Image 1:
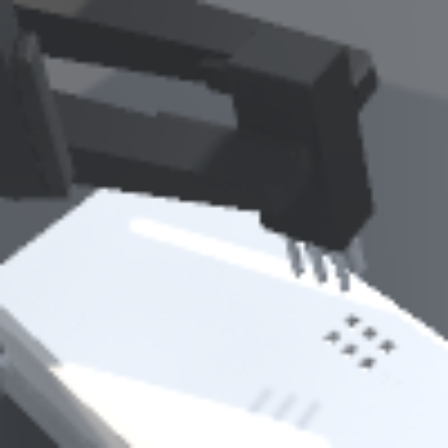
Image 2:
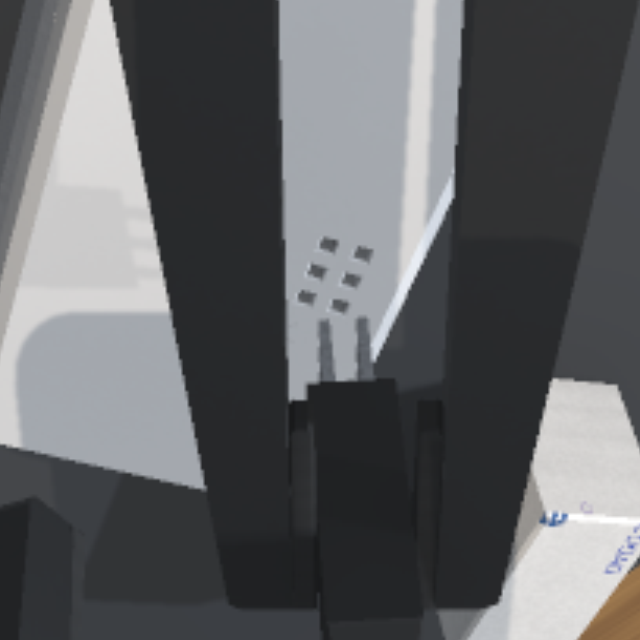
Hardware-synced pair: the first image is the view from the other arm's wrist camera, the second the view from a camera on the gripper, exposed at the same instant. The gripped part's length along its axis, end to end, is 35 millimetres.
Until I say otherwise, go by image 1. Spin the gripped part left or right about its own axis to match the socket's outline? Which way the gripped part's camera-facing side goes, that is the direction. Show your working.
Across its tip, its midline runs from (302, 263) to (356, 281)
Matched to the socket, that would run from (308, 257) to (349, 287)
So it's rolled about 19° right
Final answer: Left

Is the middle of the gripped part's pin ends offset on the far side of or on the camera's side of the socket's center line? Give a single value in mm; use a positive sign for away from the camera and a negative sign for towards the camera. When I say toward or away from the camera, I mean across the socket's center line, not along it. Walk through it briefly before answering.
Image 1: tip at (329, 272), socket at (359, 341)
Image 2: tip at (342, 349), socket at (333, 277)
Let g be the gap along the axis, d the offset away from image 1's camera, and s the offset to the right in image 1
s ≈ -0.8 mm
In image 1 it looks 9.5 mm out along the axis: 0.66 g + 0.75 d = 9.5
In image 2 it looks 6.5 mm out along the axis: 0.67 g - 0.52 d + 0.53 s = 6.5
Solving: g = 12.0 mm, d = 2.1 mm
Final answer: 2.1

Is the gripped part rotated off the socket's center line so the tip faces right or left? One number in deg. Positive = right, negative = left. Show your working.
Tip at (329, 272)
30 mm back along its center line: (291, 89)
If it were straight, that would be at (270, 99)
The difference has a component of 23.1 px right
At about 8.75 px/mm, that's 23.1 / 8.75 = 2.6 mm
Its back end leans asin(2.6 / 30) = 5° that way, so its tip points left
Final answer: -5

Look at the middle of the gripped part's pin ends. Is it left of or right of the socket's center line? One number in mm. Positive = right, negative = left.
-0.8
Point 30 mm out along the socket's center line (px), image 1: (305, 182)
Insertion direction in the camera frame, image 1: [0.17, 0.64, 0.75]
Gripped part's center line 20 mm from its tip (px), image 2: (359, 518)
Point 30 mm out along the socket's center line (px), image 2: (332, 509)
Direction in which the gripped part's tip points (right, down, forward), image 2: [-0.07, -0.85, 0.53]
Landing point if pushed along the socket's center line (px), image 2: (342, 261)
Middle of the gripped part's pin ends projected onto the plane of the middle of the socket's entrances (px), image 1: (349, 332)

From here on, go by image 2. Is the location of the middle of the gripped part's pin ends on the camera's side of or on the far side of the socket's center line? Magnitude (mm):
2.0 mm to the camera's side

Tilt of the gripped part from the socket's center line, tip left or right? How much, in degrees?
4° left

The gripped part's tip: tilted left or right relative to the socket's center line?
Left
